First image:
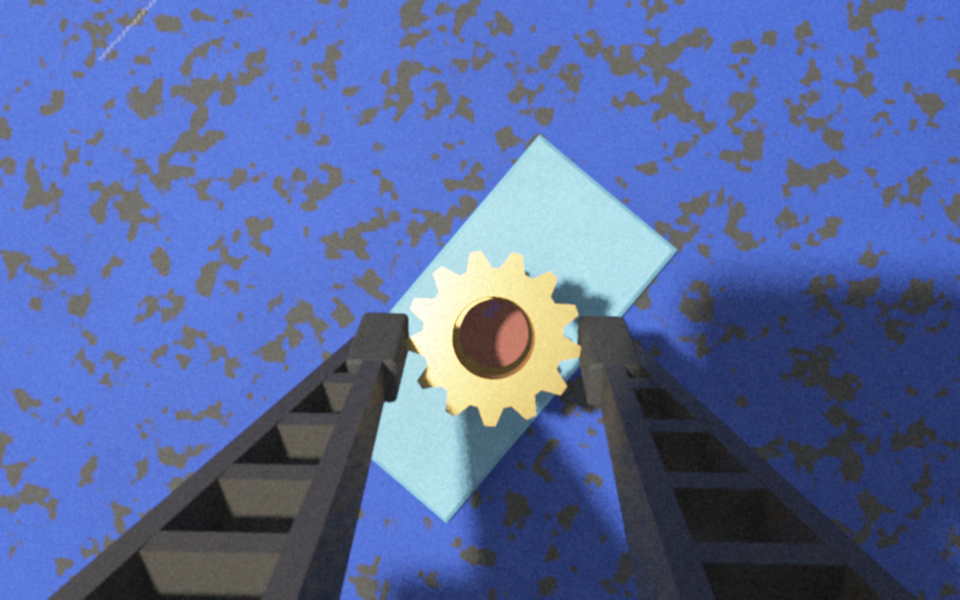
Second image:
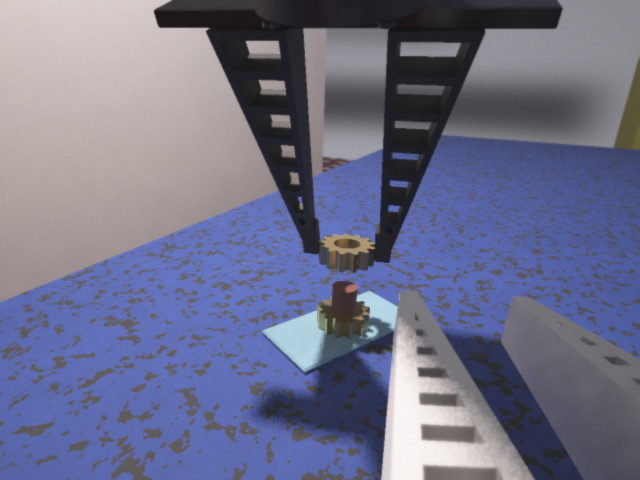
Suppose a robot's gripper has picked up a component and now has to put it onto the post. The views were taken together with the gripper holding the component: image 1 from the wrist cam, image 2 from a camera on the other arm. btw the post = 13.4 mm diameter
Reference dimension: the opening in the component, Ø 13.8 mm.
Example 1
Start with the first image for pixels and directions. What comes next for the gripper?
It's lined up and straight, so slide it straight on.
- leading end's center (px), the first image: [493, 336]
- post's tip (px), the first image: [493, 333]
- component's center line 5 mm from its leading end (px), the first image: [493, 337]
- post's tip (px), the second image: [344, 286]
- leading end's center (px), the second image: [346, 260]
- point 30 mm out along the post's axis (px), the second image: [347, 233]
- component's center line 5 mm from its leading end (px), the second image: [346, 251]
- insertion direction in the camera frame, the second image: [-0.03, 0.93, 0.36]
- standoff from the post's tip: 15.0 mm
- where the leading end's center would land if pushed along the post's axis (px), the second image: [344, 286]
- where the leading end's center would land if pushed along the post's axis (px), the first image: [493, 333]
